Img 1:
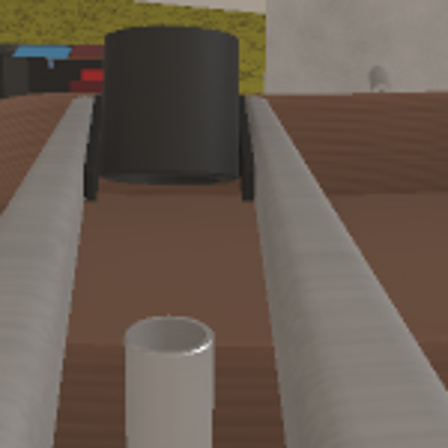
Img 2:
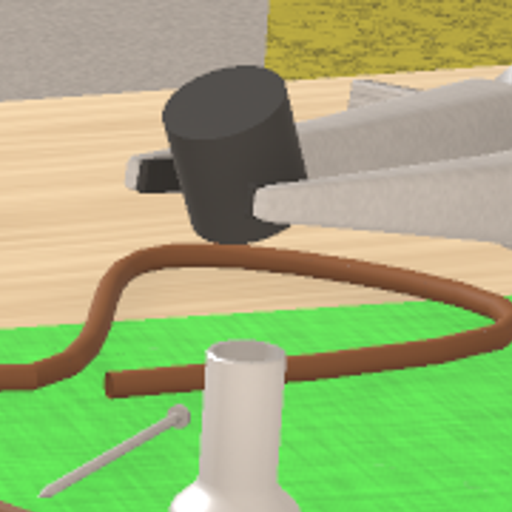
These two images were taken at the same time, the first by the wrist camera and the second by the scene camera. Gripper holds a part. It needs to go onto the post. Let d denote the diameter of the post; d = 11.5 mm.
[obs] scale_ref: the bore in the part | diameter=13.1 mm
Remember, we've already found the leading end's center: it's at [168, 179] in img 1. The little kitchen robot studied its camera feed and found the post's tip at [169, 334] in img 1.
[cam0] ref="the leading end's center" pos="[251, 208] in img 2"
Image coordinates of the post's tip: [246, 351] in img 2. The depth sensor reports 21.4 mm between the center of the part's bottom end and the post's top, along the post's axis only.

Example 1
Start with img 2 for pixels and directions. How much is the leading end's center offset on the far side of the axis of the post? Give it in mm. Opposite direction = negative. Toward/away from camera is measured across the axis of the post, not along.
-1.1
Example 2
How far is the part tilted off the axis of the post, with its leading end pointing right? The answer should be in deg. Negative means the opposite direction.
15
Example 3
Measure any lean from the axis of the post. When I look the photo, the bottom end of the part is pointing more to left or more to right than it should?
right
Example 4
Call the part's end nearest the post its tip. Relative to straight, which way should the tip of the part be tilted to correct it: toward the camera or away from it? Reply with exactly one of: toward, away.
toward
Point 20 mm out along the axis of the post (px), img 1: [169, 193]
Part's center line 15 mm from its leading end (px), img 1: [171, 63]
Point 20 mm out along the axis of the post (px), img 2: [255, 216]
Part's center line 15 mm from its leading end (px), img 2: [228, 120]
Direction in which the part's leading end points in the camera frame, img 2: [0.30, 0.69, 0.66]
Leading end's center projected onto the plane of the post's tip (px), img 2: [241, 353]
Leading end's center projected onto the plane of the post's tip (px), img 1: [168, 329]
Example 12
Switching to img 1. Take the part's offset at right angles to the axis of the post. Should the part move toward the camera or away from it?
toward
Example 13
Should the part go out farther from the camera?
No
